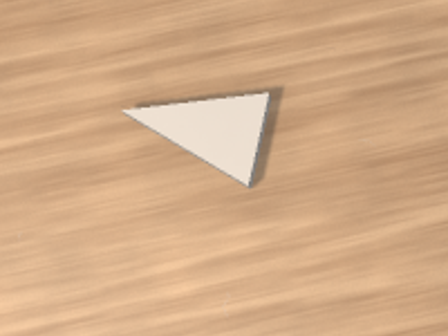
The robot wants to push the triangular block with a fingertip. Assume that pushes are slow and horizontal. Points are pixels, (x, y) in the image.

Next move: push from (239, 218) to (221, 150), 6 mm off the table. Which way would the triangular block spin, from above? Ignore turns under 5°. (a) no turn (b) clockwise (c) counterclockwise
c
